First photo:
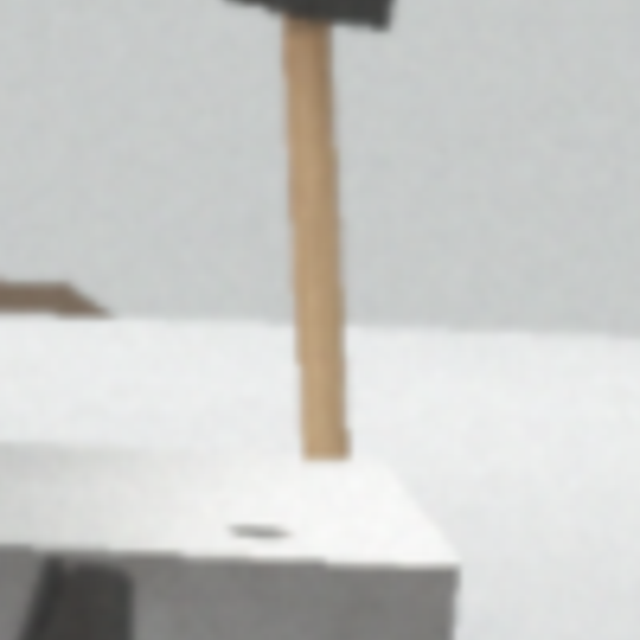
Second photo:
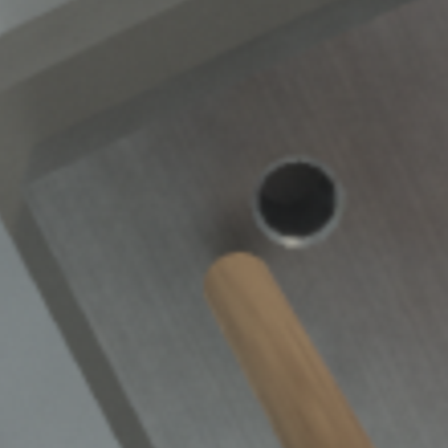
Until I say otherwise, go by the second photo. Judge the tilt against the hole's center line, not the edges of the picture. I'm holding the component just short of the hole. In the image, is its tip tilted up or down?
Up
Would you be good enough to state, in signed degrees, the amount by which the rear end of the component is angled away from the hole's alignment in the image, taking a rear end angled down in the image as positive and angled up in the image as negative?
+10°
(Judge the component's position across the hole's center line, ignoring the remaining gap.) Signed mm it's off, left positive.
5.9 mm
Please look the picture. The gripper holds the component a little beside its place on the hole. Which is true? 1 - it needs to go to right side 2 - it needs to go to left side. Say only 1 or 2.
1
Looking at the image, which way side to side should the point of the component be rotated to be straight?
Right
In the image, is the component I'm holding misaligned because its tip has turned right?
No
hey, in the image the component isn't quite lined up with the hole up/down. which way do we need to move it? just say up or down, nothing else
up
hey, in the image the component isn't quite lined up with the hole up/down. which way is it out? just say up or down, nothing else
down
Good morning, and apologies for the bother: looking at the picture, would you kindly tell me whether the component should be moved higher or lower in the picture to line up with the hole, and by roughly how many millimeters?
Higher, by 5.9 mm
